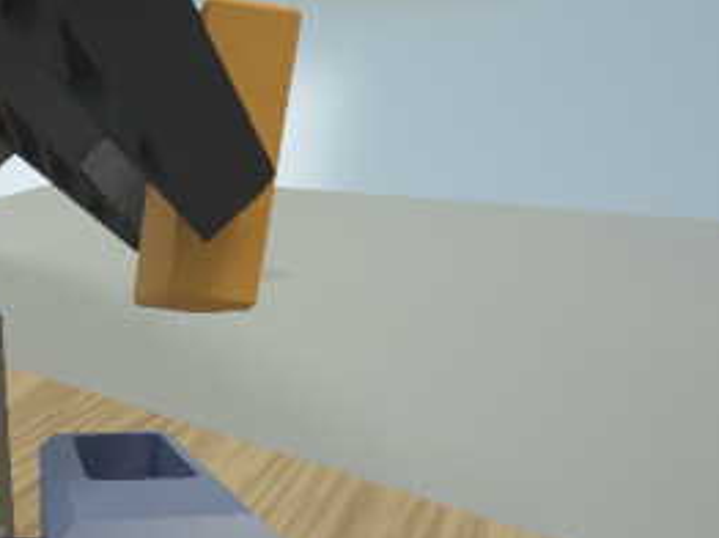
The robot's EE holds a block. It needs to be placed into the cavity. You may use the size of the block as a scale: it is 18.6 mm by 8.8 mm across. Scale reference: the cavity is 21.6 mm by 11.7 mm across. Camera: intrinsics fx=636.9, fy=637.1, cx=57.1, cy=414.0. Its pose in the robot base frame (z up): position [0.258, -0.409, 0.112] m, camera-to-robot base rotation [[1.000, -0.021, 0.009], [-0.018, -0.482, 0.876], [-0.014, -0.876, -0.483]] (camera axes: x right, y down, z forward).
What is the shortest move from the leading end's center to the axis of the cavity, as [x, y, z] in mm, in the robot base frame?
[-5.8, 3.0, -1.0]
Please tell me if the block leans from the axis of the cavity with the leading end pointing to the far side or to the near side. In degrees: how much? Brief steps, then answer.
If it were straight, the block would be seen about 89° from end-on
It's seen about 93° from end-on
Its tail end leans 93 - 89 = 4° to the far side, so its leading end points to the near side
=> near side, 4°
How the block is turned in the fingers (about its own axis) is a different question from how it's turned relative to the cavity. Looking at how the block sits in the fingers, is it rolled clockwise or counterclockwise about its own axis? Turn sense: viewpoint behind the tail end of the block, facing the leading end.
counterclockwise
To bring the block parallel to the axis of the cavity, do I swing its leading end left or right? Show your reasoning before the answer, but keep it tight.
Leading end at (185,308)
20 mm back along its center line: (213,113)
If it were straight, that would be at (189,108)
The difference has a component of 25.6 px right
At about 10.02 px/mm, that's 25.6 / 10.02 = 2.6 mm
Its tail end leans asin(2.6 / 20) = 7° that way, so its leading end points left
=> right
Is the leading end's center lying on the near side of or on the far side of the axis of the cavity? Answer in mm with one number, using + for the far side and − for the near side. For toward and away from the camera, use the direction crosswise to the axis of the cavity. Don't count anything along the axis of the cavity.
-2.2
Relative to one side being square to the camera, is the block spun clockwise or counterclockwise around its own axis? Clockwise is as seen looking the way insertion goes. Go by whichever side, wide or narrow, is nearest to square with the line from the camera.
counterclockwise
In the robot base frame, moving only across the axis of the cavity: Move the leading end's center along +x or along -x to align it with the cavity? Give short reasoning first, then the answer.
Move right ≈ -6.2 mm, along [0.99, -0.15, 0.05]
Move to the far side ≈ 2.2 mm, along [0.16, 0.94, -0.31]
x: -6.2 × 0.99 + 2.2 × 0.16 = -5.8 mm
=> -x
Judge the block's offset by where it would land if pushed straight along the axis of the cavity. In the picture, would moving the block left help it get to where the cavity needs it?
Yes
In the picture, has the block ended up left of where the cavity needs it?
No
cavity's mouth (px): (127,453)
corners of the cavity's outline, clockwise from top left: (71,435), (158,432), (202,477), (87,481)
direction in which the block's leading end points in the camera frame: [-0.12, 0.98, 0.14]
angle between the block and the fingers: 49°
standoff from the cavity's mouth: 16.7 mm
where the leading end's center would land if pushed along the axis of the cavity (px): (182,459)
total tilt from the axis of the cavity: 8°
